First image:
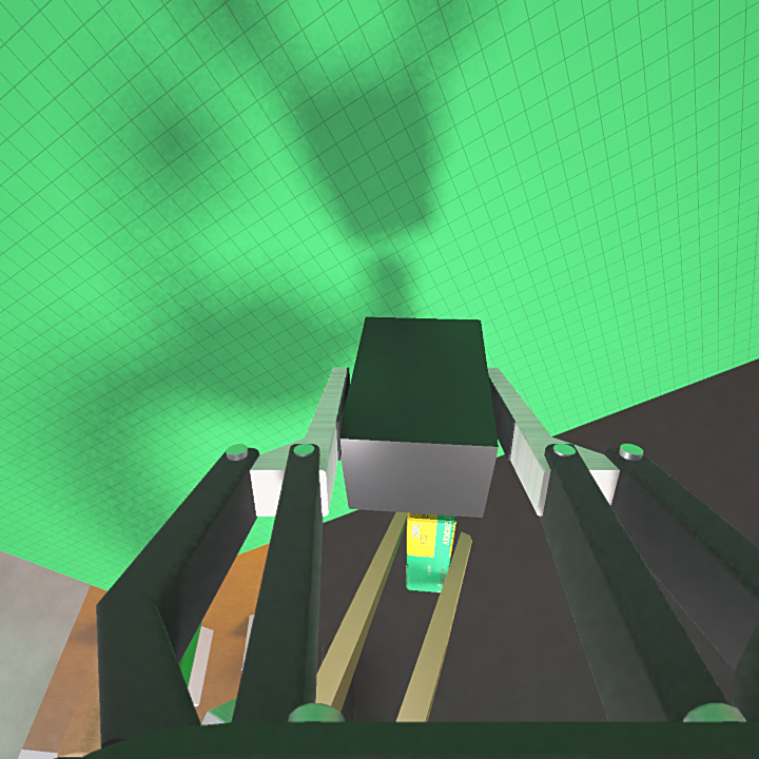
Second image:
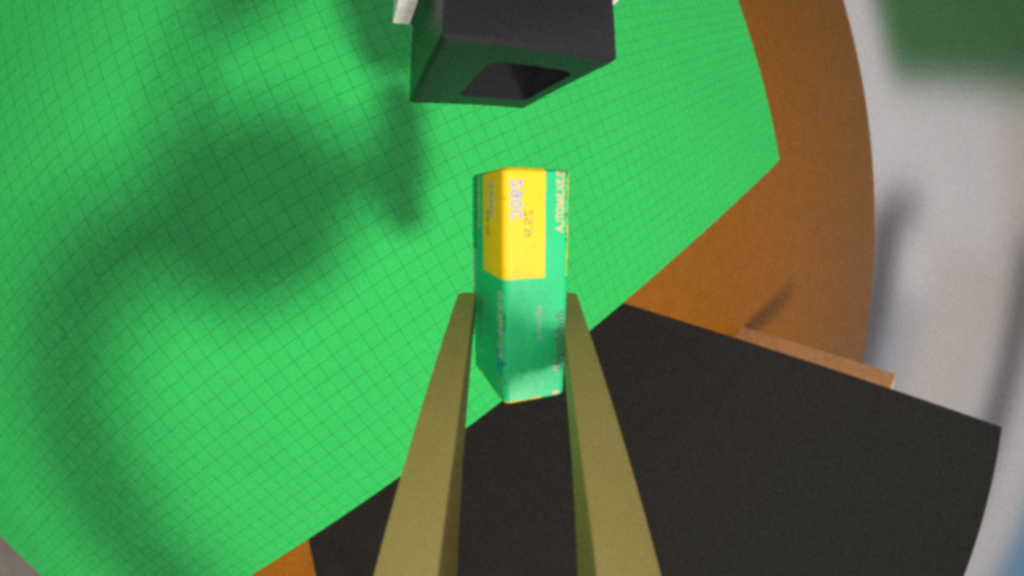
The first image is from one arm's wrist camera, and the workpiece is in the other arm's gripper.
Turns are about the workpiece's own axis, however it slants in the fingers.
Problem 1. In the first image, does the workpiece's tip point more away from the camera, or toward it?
toward
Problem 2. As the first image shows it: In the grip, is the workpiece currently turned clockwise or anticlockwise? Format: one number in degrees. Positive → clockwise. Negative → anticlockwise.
-21.0
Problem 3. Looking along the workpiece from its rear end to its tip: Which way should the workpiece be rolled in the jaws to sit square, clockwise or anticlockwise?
anticlockwise
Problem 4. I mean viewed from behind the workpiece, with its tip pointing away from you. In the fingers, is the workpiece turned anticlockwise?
no
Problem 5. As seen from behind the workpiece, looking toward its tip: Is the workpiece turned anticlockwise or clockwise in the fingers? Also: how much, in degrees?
clockwise, 21.0°
